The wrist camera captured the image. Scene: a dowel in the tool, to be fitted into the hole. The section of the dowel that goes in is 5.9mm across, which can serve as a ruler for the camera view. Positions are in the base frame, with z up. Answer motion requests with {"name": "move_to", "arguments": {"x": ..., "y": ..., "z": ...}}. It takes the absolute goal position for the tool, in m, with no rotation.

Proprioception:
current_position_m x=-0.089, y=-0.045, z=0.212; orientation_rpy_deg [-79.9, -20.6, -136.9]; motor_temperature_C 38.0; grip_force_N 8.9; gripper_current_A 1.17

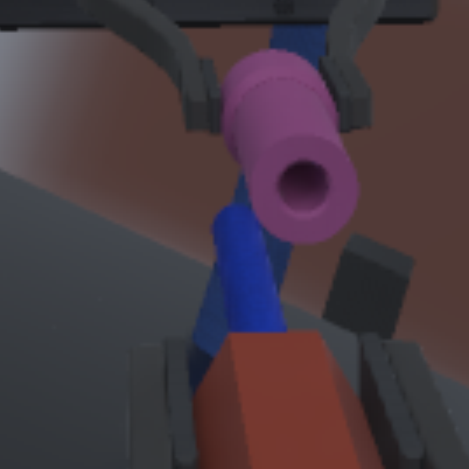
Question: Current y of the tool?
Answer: -0.045
